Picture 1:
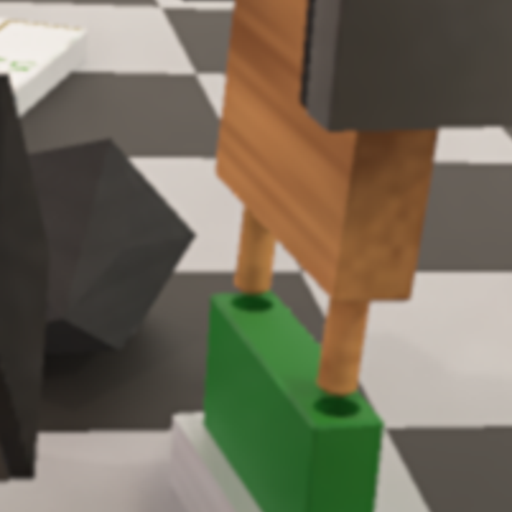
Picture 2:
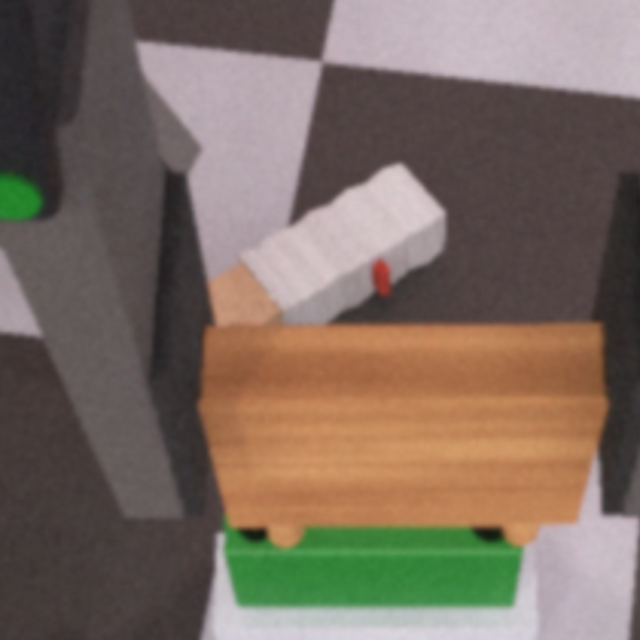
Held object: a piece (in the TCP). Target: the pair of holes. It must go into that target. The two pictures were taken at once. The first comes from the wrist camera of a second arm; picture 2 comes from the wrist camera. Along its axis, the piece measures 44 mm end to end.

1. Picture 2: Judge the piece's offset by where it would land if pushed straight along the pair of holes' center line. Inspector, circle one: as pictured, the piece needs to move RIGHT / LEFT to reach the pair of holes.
Left

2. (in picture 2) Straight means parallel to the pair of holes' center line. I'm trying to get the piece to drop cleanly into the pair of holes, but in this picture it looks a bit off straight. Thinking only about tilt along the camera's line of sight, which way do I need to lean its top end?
Away from the camera

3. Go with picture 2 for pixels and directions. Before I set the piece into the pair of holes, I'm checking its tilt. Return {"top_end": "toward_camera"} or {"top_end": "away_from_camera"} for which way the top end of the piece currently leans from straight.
{"top_end": "toward_camera"}

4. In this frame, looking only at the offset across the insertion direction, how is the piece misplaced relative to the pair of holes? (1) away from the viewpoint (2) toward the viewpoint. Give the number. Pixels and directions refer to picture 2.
2
